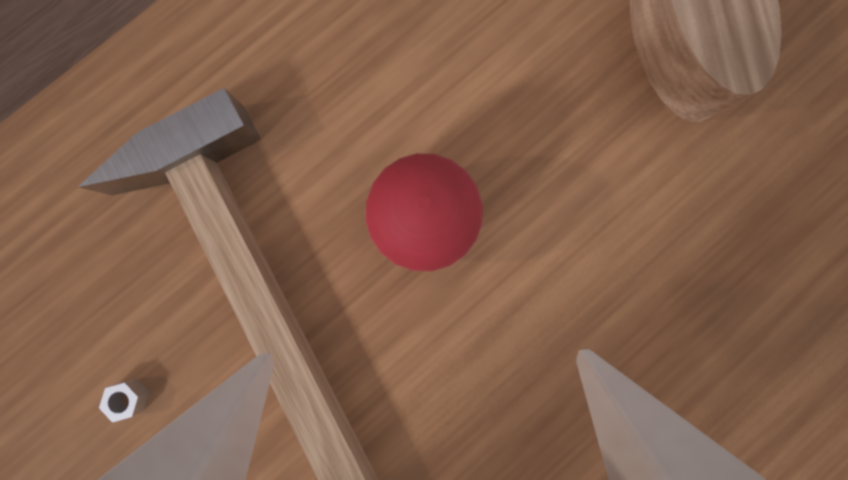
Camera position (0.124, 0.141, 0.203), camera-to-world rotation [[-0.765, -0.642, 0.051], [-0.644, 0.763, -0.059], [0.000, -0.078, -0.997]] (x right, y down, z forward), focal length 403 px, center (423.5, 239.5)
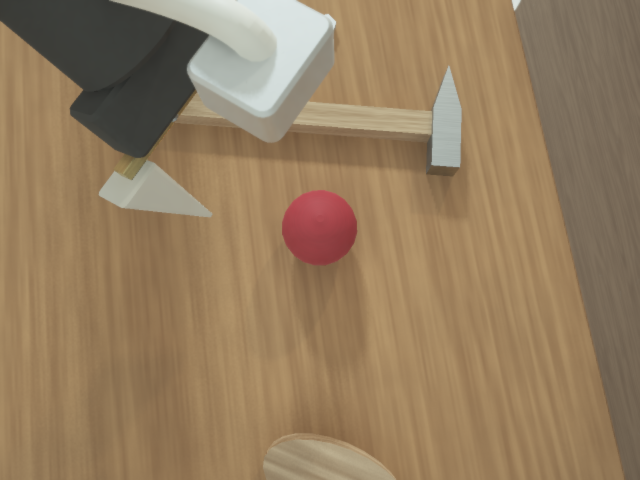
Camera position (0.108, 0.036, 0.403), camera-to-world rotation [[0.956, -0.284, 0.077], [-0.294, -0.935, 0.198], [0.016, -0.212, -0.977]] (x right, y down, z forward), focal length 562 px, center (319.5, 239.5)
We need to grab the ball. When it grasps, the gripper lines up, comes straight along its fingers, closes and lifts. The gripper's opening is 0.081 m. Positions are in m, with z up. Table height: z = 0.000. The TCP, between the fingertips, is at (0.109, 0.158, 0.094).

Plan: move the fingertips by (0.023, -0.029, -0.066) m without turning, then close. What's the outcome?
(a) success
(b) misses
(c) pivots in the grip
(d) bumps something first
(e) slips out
a
